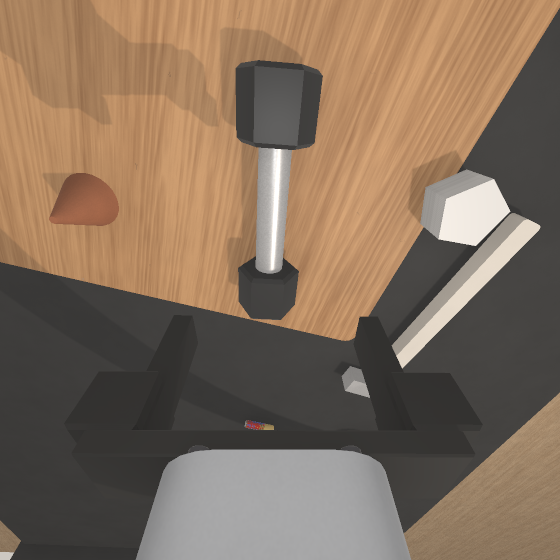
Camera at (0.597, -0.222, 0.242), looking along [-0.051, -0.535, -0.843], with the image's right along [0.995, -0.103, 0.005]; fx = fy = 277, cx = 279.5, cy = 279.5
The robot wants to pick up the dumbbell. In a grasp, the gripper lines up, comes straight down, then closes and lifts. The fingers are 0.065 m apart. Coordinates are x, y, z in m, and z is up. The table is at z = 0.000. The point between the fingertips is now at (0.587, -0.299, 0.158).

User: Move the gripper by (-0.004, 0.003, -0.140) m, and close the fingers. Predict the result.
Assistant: It's held firmly, and lifts cleanly.

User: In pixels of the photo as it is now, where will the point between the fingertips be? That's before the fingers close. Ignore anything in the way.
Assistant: (271, 210)

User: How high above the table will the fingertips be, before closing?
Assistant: 0.018 m

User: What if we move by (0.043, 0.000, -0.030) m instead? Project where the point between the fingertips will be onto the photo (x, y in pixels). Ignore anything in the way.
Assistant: (364, 280)

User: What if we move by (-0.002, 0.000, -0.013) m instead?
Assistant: (271, 310)
